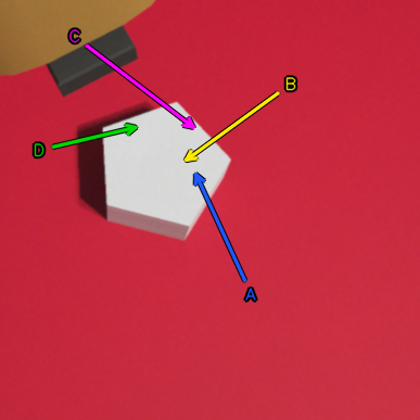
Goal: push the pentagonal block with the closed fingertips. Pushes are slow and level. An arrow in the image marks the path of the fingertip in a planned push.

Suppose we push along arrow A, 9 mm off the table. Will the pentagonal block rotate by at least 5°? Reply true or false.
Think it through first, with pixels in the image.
The push goes from [244, 280] to [196, 174].
In the image, it goes mostly up.
The center of mass is at [159, 172].
The push's line passes right of the center of mass.
Pushing up, right of the center of mass, turns it counterclockwise.
Answer: true
